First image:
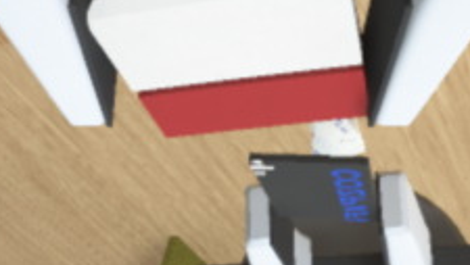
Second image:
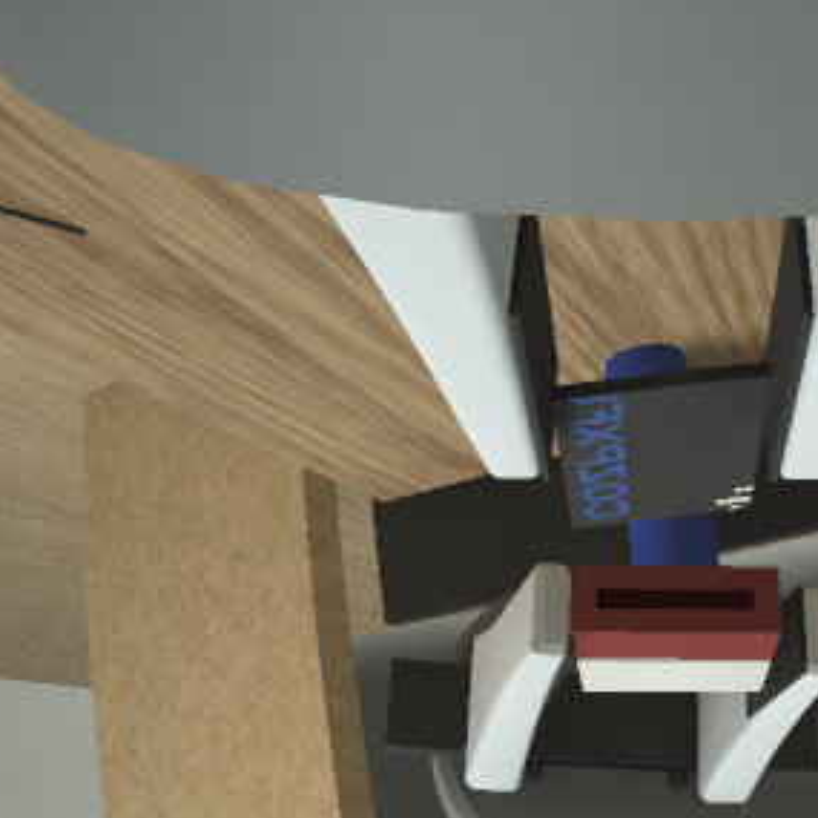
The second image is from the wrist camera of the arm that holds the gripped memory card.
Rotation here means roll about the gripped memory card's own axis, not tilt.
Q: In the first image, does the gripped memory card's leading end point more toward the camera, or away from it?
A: toward
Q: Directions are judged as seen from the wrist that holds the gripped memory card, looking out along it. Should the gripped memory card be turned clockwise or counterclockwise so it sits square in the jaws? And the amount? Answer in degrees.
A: clockwise, 8°
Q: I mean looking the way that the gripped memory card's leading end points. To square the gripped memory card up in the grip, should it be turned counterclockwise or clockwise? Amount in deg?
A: clockwise, 8°
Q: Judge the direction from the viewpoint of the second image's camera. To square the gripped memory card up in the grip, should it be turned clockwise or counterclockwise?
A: clockwise
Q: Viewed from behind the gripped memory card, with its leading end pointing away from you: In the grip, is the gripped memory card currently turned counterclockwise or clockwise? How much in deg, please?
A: counterclockwise, 8°
